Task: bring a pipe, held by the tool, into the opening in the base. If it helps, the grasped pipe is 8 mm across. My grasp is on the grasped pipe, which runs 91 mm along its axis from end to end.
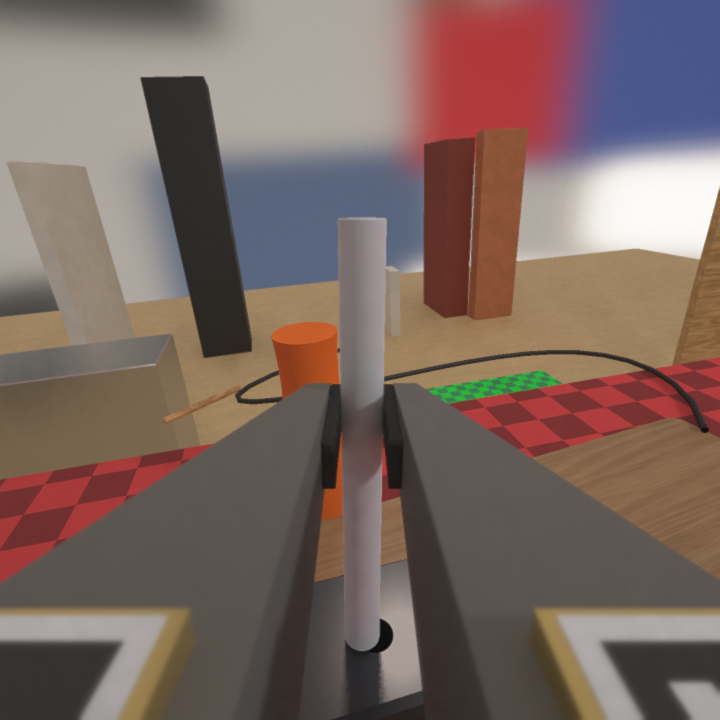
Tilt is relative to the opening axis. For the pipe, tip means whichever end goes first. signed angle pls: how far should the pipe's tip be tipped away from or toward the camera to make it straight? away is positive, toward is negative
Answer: +5°
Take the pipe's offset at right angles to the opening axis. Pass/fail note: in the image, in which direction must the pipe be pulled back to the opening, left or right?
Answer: Right
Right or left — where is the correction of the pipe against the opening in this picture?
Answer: Right
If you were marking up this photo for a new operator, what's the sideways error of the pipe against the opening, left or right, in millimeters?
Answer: Left, 3.1 mm
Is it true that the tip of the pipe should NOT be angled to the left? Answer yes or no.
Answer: yes
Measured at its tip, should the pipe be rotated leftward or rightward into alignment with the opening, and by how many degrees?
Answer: Rightward, 4°
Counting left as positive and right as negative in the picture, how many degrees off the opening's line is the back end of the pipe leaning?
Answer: -4°
